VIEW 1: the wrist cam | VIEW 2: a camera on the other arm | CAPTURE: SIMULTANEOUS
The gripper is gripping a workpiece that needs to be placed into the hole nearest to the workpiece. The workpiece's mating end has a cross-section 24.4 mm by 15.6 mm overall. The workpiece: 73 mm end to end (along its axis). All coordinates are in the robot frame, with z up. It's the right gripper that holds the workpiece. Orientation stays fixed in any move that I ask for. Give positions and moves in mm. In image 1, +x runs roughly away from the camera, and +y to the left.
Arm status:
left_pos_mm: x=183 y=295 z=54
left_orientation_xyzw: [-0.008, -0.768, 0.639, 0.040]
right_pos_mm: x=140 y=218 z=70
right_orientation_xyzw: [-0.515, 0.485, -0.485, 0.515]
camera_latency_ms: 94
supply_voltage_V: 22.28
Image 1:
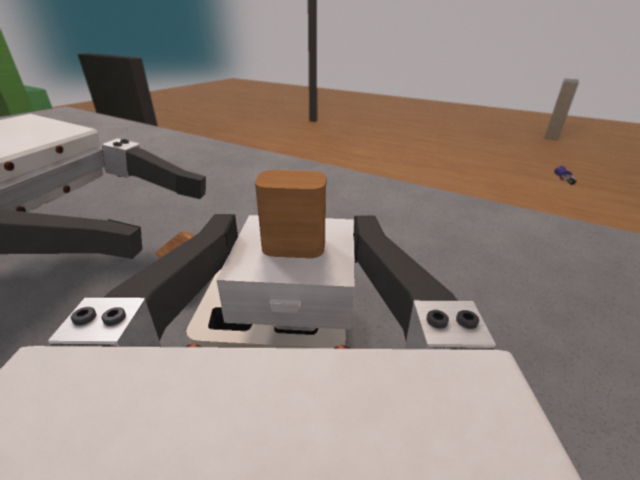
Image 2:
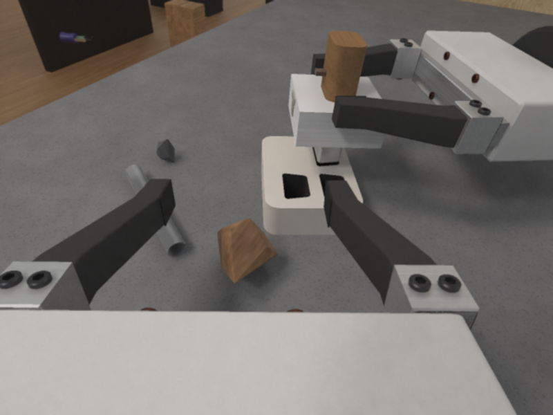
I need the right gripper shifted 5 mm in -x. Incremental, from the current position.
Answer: x=-5 y=0 z=0
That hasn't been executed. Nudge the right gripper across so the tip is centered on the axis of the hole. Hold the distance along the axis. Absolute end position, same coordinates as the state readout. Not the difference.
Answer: x=140 y=218 z=70
